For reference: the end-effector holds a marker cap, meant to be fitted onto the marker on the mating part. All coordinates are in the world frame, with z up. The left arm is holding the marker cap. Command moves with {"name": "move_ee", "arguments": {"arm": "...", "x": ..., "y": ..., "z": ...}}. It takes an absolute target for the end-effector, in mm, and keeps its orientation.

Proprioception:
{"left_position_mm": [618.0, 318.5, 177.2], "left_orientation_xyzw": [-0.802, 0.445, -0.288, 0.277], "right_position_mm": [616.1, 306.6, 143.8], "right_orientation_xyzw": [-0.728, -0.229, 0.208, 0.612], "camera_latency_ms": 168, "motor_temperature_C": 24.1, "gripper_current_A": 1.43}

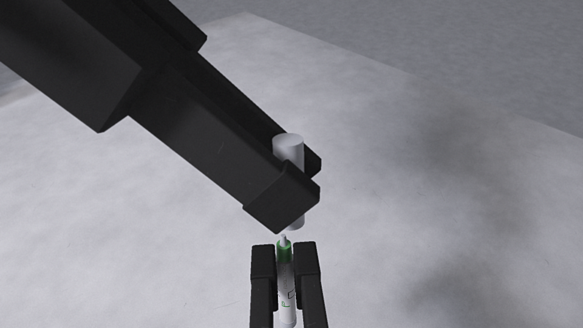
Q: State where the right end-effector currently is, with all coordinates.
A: [616.1, 306.6, 143.8]
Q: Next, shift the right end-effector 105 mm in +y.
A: {"name": "move_ee", "arguments": {"arm": "right", "x": 616.1, "y": 411.6, "z": 143.8}}
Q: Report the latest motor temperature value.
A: 24.1 C
